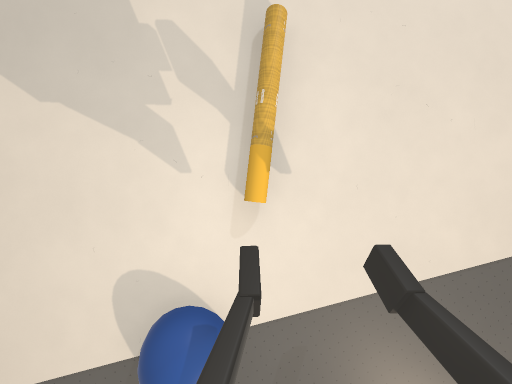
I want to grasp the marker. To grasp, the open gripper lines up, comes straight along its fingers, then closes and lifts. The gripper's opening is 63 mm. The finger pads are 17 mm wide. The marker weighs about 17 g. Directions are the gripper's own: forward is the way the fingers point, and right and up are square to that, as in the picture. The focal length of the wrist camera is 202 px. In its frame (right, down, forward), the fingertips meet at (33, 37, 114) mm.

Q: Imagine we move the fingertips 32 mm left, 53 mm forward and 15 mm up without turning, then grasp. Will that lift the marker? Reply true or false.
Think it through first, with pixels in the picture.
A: Open fingertips: (211, 183) and (297, 183)
Their height above the table: 8 mm
Way in: clear.
The fingers overlap it by 15 mm from their tips.
Width at the pads: 17 mm
Once gripped, the pads press on it about 5° from head-on.
Weight: about 17 g
Center of mass: (265, 107)
The pads can hold that.
Answer: true

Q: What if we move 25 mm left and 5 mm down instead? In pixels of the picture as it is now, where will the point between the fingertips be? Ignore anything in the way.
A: (268, 262)

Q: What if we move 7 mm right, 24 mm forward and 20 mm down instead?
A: (309, 246)

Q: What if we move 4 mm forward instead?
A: (311, 250)

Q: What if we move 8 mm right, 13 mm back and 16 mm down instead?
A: (328, 294)
